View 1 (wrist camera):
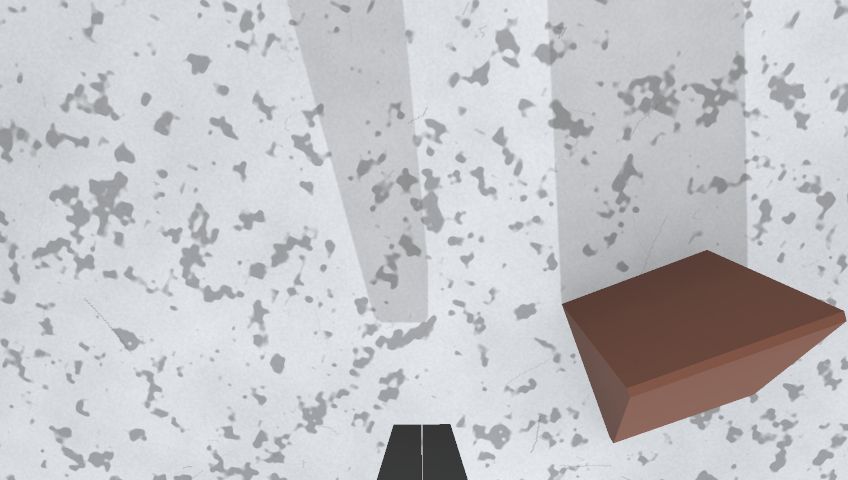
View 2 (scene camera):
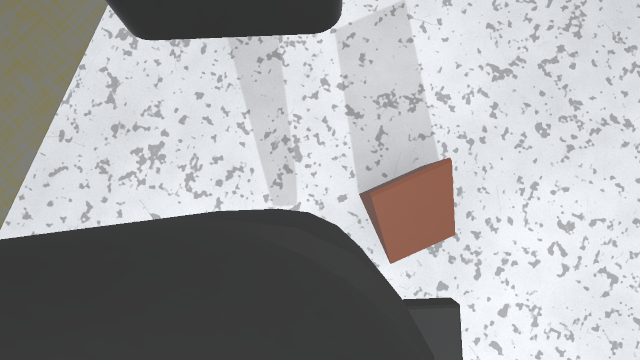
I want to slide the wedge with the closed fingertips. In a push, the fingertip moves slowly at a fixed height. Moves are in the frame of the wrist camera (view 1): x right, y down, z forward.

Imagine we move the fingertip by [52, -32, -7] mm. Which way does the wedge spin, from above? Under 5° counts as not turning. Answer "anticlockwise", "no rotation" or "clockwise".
clockwise
